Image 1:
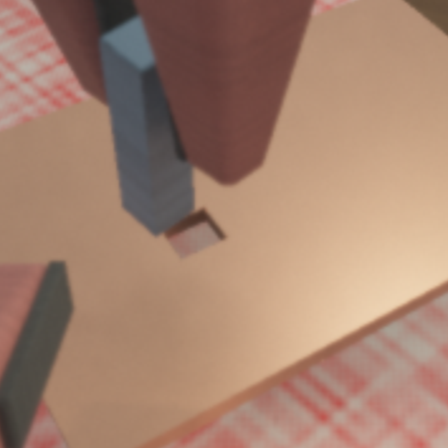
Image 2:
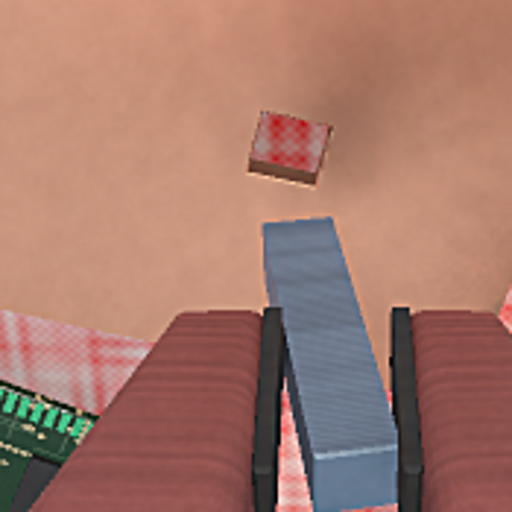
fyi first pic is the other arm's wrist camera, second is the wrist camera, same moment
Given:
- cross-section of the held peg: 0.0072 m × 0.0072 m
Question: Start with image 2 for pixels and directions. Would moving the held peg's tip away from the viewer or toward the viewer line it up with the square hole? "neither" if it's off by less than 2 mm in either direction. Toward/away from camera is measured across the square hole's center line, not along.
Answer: Toward
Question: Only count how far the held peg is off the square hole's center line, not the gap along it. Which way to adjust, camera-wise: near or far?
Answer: Near.
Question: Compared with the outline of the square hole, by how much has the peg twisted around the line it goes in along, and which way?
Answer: Anticlockwise, 14°.
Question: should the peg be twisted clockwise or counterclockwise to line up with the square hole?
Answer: clockwise
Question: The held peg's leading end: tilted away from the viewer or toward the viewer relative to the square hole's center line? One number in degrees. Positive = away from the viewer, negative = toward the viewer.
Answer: -1
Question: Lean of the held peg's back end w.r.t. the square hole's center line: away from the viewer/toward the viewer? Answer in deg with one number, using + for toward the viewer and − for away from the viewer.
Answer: -1
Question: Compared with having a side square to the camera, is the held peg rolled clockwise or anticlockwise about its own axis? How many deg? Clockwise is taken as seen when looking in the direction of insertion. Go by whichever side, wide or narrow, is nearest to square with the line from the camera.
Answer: 10° clockwise
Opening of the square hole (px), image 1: (193, 232)
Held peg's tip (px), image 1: (158, 209)
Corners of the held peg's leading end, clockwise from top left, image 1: (122, 208), (161, 181), (195, 210), (156, 239)
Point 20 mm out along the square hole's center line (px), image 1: (176, 134)
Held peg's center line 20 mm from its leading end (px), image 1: (150, 116)
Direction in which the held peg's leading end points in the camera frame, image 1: [-0.13, 0.60, 0.79]
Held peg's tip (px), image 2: (297, 247)
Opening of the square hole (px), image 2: (289, 150)
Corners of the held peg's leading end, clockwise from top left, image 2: (261, 221), (331, 215), (331, 271), (264, 278)
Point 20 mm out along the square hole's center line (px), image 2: (282, 253)
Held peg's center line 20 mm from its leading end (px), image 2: (329, 374)
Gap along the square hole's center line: 10.2 mm
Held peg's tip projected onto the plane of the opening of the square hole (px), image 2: (299, 196)
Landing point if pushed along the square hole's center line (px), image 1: (168, 256)
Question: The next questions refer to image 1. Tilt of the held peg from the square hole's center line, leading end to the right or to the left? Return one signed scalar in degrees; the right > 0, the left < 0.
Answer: -4
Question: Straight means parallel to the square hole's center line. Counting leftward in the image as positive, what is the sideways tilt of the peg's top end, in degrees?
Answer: -4°
